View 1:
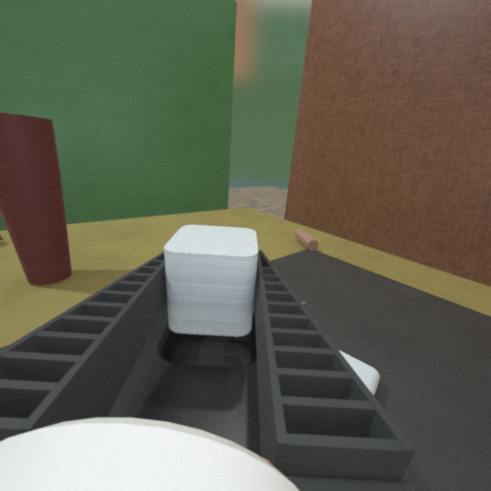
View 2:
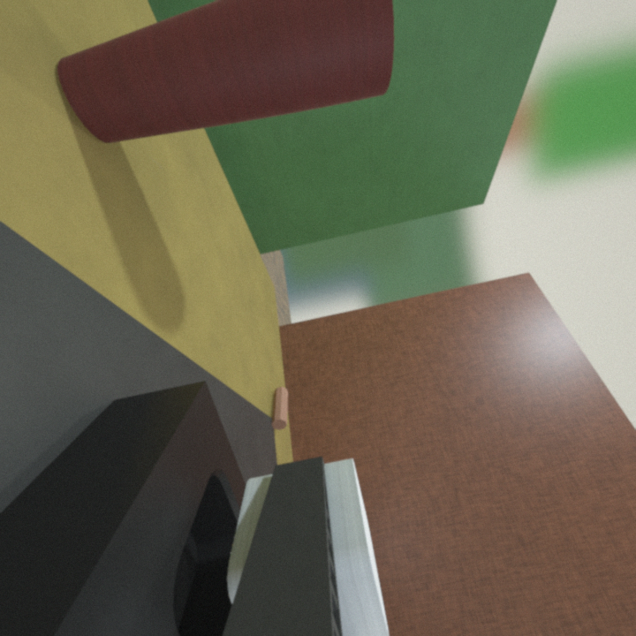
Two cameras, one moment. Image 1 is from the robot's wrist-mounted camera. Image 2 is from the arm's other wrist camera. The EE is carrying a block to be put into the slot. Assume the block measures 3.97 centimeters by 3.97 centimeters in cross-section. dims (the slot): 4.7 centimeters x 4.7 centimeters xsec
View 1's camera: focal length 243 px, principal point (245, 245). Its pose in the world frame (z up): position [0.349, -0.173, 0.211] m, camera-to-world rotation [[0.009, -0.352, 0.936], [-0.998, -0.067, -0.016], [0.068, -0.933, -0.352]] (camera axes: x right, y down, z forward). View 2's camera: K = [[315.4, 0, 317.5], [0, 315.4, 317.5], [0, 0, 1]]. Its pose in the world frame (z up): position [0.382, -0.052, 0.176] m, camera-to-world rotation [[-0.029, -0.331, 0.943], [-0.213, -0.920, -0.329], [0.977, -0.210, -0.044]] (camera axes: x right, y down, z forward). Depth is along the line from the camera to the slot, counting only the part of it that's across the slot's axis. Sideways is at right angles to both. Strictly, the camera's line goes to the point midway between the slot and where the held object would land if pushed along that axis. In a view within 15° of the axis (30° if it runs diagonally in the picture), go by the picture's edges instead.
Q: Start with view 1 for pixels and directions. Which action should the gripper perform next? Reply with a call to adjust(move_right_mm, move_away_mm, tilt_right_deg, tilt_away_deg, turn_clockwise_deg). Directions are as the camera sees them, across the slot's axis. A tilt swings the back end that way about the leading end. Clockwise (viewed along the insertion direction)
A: adjust(0.0, 0.0, 0, 0, 0)
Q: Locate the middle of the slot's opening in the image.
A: (213, 328)
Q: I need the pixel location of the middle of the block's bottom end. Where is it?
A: (213, 309)
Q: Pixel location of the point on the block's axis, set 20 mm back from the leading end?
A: (214, 275)
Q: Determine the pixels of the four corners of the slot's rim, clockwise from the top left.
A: (181, 301), (254, 306), (257, 365), (155, 359)
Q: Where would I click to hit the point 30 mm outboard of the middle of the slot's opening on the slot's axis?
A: (214, 280)
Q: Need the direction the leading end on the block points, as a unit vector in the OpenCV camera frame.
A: [-0.06, 0.93, 0.35]
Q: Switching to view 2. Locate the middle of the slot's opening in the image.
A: (221, 564)
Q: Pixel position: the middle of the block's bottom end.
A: (255, 558)
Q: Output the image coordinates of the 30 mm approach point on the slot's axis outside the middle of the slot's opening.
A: (304, 549)
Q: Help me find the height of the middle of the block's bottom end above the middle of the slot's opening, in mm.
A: 12.6
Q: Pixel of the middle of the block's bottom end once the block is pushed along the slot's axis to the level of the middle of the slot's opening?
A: (221, 564)
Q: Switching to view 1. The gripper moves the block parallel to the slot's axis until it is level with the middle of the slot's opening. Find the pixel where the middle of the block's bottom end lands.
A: (213, 328)
